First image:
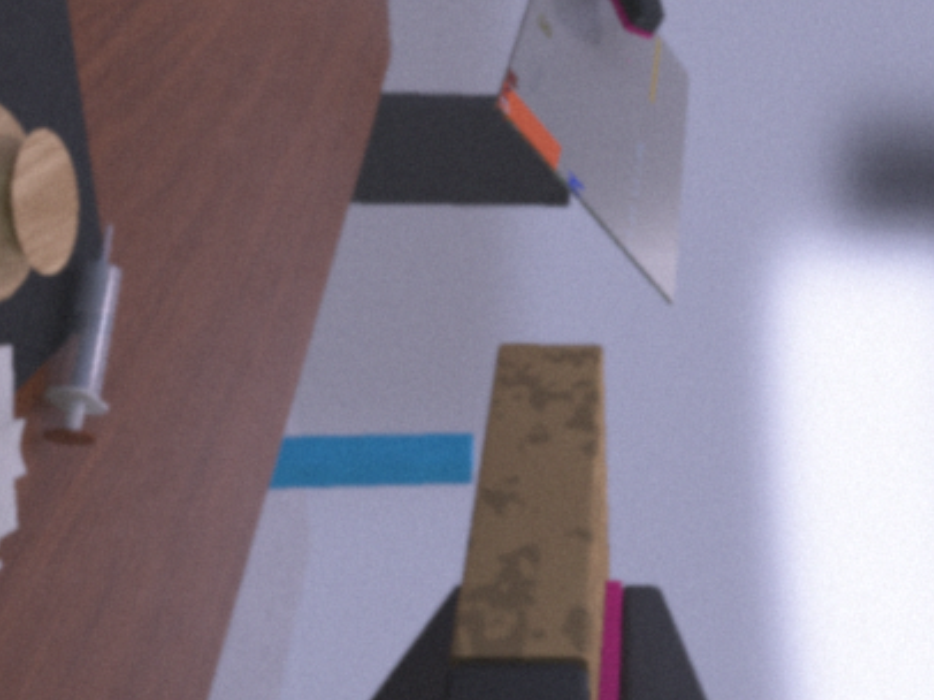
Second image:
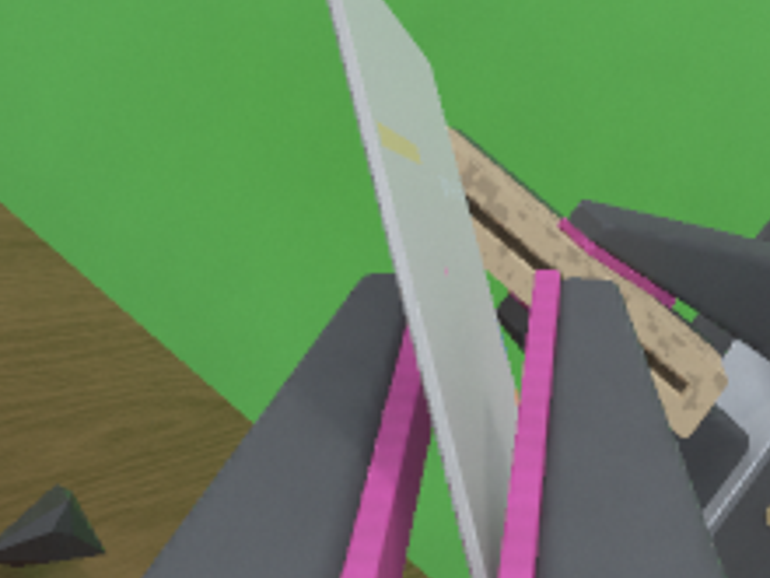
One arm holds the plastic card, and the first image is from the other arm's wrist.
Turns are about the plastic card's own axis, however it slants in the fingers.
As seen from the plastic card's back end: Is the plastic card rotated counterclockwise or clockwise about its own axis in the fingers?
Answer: Counterclockwise

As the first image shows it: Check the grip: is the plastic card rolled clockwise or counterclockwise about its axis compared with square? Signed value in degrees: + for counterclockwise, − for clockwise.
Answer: -17.8

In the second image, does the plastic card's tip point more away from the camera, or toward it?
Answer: Away

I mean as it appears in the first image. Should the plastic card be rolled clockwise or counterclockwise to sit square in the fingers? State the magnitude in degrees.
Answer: 17.8° counterclockwise
